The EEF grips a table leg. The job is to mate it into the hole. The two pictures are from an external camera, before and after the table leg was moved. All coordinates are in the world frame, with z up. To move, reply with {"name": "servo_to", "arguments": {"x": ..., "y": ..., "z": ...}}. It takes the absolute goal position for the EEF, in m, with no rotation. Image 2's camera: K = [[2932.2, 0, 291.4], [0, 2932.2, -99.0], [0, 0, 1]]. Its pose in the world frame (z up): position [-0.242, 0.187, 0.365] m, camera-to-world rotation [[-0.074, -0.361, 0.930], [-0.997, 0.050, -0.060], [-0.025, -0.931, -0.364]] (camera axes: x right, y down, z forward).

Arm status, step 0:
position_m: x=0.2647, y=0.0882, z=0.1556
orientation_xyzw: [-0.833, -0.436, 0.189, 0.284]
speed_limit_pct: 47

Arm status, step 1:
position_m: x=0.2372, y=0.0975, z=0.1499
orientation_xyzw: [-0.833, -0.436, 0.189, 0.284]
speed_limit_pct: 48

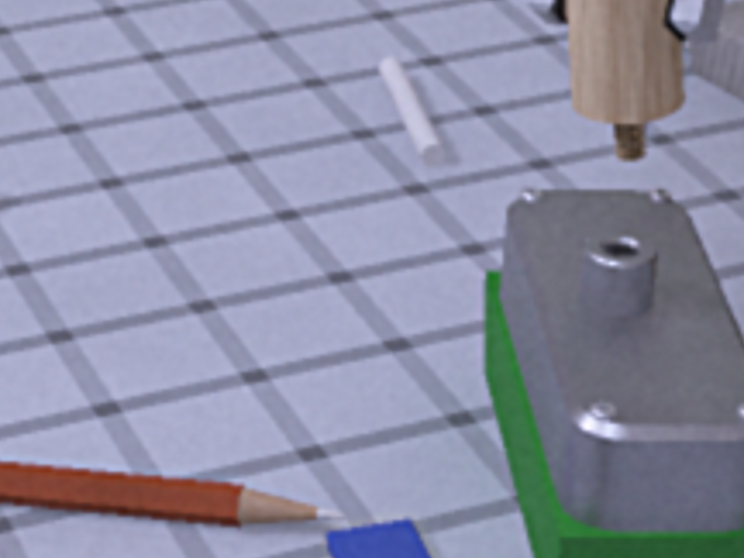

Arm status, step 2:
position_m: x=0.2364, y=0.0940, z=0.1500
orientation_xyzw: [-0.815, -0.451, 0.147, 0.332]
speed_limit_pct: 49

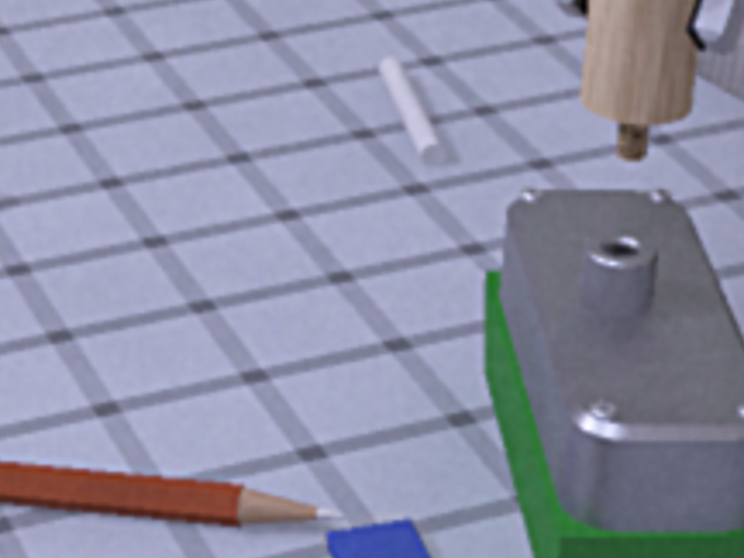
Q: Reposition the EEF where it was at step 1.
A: {"name": "servo_to", "arguments": {"x": 0.2372, "y": 0.0975, "z": 0.1499}}
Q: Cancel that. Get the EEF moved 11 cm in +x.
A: {"name": "servo_to", "arguments": {"x": 0.3464, "y": 0.0940, "z": 0.1500}}
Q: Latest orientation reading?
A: [-0.815, -0.451, 0.147, 0.332]
